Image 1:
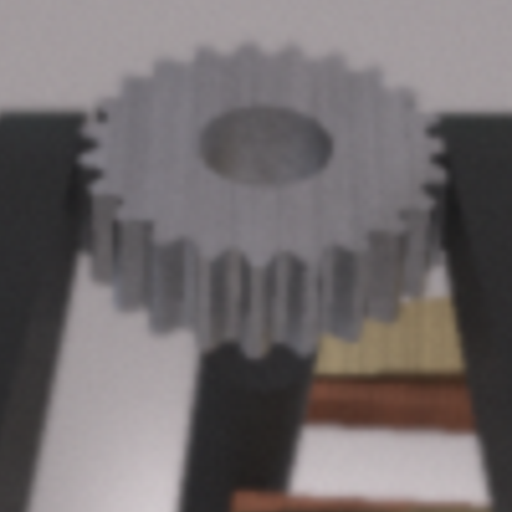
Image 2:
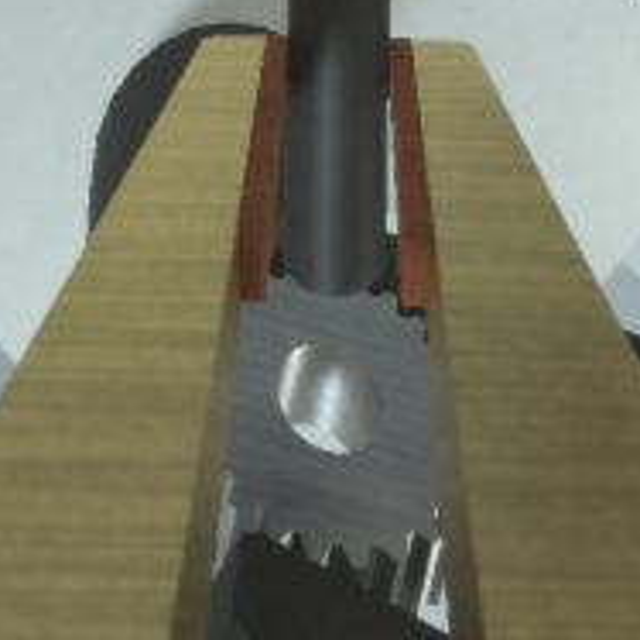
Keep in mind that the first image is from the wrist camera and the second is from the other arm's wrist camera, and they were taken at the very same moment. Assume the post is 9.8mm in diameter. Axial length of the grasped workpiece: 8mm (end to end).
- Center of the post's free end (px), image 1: (260, 340)
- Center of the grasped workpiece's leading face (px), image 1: (261, 233)
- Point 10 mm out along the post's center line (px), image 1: (274, 264)
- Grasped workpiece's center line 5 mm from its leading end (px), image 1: (263, 182)
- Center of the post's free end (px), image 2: (334, 254)
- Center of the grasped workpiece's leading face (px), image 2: (330, 394)
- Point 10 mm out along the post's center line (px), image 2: (332, 368)
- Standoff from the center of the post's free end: 13.5 mm
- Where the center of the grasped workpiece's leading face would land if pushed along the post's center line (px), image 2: (333, 243)
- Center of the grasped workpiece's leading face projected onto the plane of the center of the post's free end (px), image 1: (244, 337)

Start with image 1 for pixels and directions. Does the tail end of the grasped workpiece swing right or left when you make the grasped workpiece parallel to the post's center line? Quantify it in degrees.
Right, 6°

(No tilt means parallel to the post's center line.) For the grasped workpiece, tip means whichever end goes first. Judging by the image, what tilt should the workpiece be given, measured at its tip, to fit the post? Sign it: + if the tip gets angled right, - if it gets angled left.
-6°

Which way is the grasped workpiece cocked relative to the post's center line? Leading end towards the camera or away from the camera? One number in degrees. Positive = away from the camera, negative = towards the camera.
-12

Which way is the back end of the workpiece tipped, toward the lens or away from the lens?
Away from the lens
